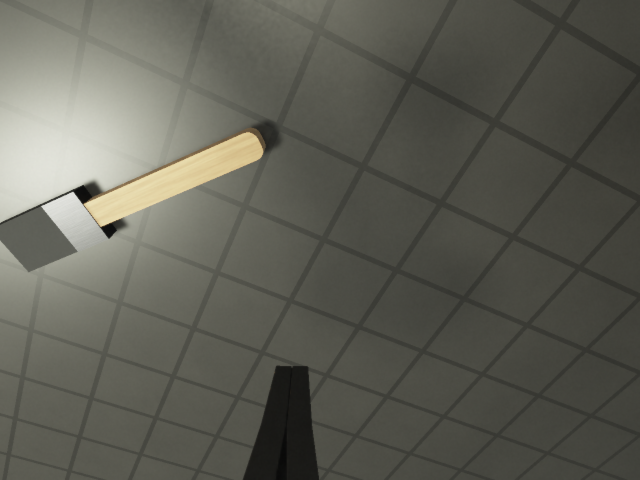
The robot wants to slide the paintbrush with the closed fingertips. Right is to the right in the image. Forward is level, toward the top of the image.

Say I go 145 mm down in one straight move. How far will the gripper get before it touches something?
All the way
